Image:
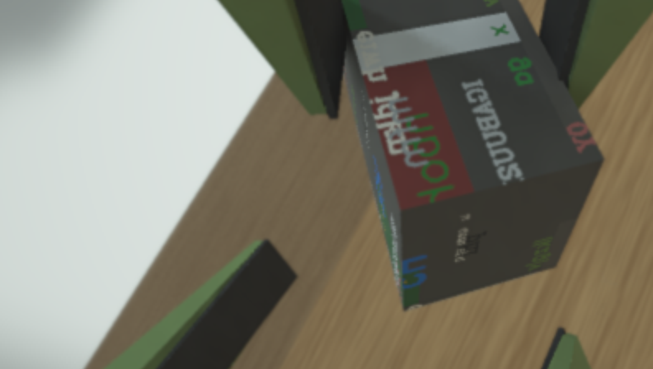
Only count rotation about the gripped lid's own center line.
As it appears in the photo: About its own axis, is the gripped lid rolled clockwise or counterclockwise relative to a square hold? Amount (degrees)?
counterclockwise, 16 degrees
